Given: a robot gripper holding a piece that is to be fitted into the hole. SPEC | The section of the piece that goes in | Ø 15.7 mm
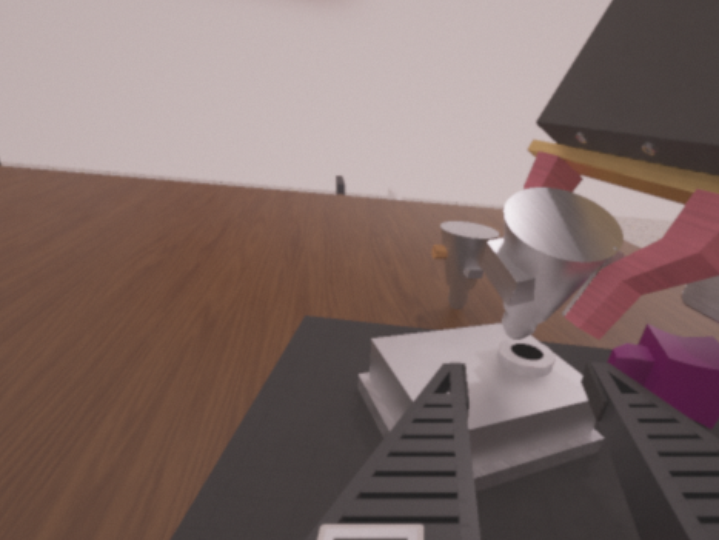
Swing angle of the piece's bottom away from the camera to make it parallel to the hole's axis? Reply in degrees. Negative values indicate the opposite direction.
-20.9

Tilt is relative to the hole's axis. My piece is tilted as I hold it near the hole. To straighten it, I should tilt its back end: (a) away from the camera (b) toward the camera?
a

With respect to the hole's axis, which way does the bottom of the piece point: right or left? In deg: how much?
Left, 6.6°
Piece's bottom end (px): (515, 332)
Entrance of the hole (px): (527, 351)
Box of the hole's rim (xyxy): [510, 343, 544, 360]
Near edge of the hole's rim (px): (525, 359)
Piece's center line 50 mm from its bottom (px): (552, 246)
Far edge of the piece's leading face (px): (517, 325)
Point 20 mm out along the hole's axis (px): (537, 314)
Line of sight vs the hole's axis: 62.2°
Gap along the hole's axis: 8.7 mm
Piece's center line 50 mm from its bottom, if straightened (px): (543, 224)
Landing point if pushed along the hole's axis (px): (510, 347)
